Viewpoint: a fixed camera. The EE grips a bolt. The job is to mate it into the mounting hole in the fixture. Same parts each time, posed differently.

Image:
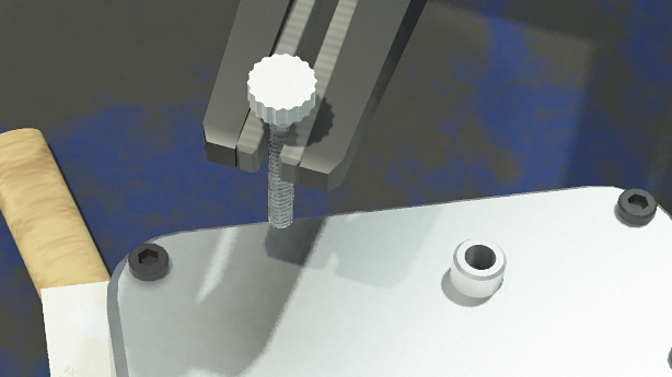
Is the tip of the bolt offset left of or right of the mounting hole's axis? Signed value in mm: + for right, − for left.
-23.6
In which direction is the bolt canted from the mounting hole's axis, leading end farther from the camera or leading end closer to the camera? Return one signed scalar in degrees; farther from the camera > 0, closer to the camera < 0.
7
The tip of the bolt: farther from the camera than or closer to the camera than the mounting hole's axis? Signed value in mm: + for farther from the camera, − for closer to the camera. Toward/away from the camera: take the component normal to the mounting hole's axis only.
1.6
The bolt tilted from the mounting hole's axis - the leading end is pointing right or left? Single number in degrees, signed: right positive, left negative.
1
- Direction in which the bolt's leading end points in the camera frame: [-0.01, 0.49, 0.87]

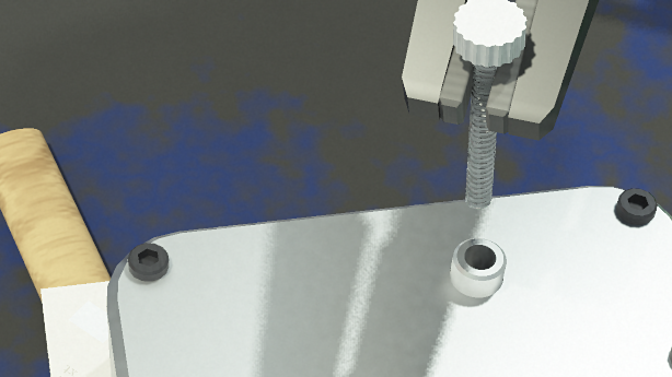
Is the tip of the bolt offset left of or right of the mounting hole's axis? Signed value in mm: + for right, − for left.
-1.5
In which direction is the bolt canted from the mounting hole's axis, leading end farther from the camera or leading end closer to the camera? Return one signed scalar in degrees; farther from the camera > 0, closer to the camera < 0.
0
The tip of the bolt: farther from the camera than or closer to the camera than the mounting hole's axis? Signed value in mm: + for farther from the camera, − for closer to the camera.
-1.4
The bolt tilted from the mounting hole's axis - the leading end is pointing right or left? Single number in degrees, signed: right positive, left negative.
5
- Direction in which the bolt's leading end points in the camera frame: [0.04, 0.62, 0.79]

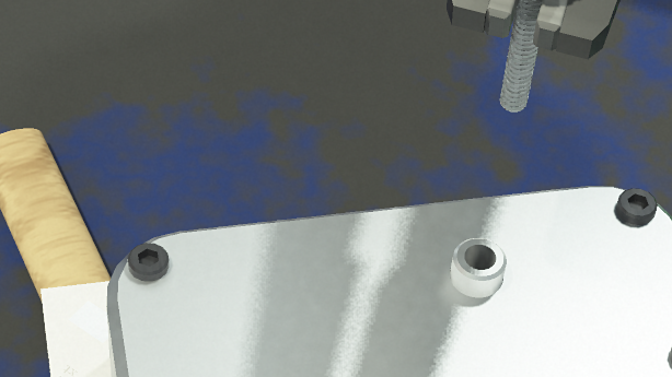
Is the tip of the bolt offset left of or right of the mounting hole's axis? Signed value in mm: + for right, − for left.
0.1
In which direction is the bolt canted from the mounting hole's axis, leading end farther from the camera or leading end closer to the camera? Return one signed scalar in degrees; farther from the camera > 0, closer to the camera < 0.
7
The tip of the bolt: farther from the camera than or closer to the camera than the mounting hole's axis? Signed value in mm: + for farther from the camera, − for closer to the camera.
2.0
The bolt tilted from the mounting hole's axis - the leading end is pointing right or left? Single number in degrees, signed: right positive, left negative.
1
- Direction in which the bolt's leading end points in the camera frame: [0.00, 0.49, 0.87]

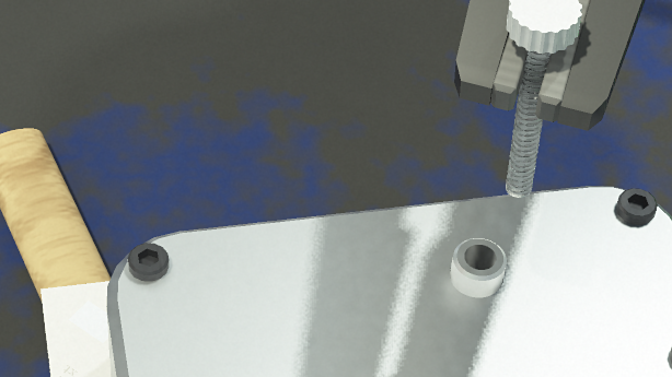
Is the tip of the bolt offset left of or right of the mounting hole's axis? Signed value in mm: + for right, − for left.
2.6
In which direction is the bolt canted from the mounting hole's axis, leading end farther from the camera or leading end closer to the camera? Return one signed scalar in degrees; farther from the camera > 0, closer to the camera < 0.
-1
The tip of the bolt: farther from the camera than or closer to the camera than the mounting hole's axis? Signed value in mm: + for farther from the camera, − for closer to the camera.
-0.2
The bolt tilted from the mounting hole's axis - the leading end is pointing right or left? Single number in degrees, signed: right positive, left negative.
3
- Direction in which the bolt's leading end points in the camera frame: [0.00, 0.61, 0.79]

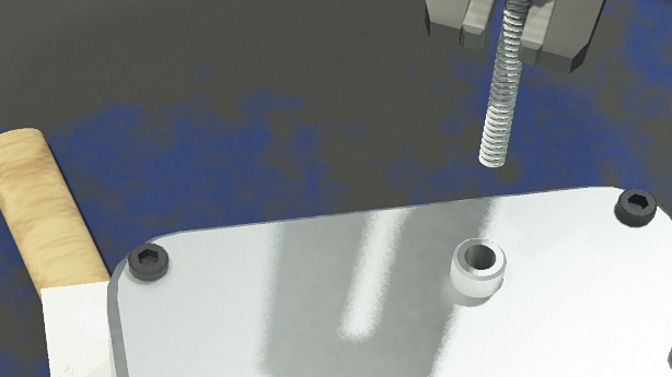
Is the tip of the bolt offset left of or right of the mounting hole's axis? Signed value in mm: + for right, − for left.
-0.9
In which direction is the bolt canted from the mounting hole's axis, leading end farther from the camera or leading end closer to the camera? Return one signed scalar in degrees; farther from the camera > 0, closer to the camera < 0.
-11
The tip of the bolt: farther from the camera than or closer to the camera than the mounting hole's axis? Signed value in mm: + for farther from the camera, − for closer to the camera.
2.3
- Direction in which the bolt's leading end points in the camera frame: [-0.06, 0.73, 0.68]

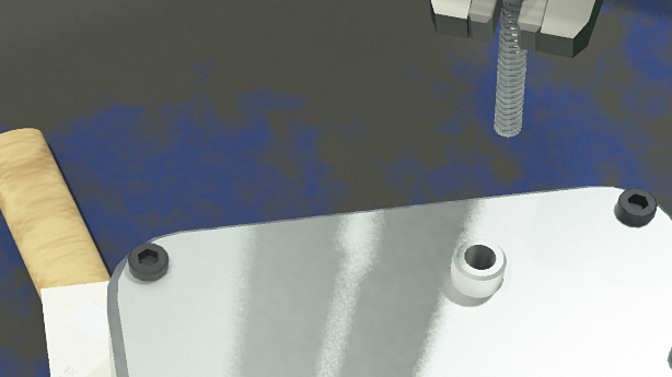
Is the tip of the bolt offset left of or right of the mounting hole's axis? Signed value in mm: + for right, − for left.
0.0
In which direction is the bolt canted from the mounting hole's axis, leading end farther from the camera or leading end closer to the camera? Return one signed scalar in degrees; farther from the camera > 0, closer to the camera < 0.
0
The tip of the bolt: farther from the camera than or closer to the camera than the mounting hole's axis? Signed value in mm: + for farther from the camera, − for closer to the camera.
0.0
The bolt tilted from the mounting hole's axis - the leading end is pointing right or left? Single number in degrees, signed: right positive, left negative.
5
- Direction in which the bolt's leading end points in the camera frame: [0.05, 0.62, 0.79]
